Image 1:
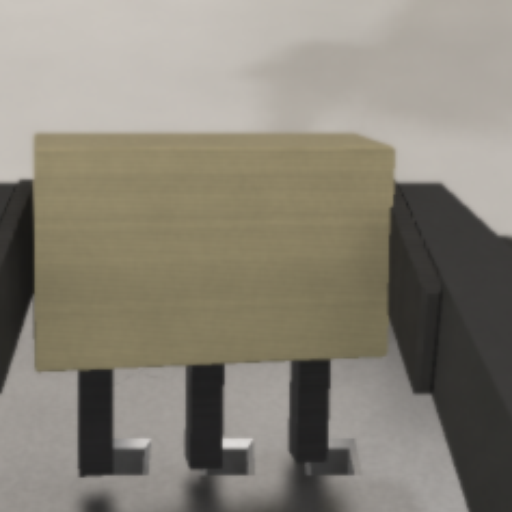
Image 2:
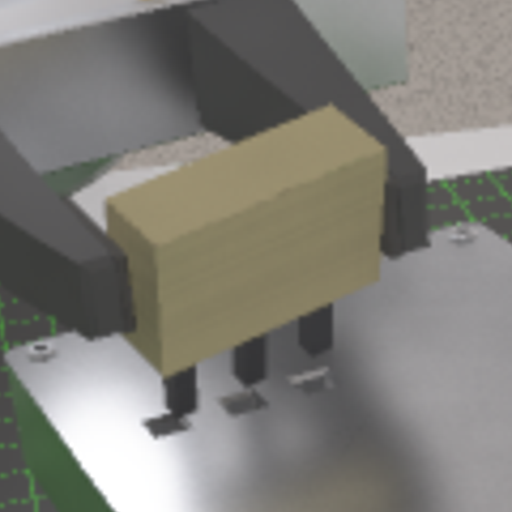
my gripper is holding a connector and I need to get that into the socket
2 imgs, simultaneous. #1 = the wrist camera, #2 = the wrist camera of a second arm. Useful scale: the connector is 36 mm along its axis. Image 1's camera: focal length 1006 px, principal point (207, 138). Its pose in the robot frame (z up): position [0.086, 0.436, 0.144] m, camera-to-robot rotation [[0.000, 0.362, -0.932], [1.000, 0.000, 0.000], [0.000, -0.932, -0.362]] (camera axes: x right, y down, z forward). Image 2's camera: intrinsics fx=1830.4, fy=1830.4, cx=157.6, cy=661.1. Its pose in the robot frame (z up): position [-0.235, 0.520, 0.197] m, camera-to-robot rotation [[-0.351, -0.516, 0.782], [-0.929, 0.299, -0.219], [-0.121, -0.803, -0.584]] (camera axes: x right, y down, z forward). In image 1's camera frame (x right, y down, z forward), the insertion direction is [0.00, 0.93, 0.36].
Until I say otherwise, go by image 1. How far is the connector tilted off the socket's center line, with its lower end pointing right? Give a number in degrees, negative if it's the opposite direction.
-0.9

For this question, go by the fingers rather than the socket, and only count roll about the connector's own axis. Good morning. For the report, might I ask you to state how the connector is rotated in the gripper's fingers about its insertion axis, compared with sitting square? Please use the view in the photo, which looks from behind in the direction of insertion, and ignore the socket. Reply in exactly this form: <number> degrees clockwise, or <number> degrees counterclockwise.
10.4 degrees counterclockwise

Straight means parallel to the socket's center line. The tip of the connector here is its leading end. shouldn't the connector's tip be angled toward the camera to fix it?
no

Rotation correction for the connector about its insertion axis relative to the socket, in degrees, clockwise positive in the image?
+10.2

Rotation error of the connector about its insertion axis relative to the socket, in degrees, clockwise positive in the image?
-10.2

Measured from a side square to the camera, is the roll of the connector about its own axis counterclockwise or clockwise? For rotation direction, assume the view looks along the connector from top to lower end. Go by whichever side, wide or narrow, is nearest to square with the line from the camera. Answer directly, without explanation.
counterclockwise

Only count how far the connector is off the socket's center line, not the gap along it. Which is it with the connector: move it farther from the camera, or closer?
Move it farther from the camera, 3 mm.
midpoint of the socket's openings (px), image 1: (226, 456)
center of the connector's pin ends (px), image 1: (203, 462)
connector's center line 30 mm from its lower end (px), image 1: (208, 196)
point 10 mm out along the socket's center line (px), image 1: (227, 383)
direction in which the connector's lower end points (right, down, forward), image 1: [-0.02, 0.99, 0.12]
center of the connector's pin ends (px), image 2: (249, 377)
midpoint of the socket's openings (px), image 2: (242, 402)
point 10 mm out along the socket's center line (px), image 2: (235, 341)
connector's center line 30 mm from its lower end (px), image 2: (247, 210)
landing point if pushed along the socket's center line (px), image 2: (250, 388)
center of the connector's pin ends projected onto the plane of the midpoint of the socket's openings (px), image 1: (203, 476)
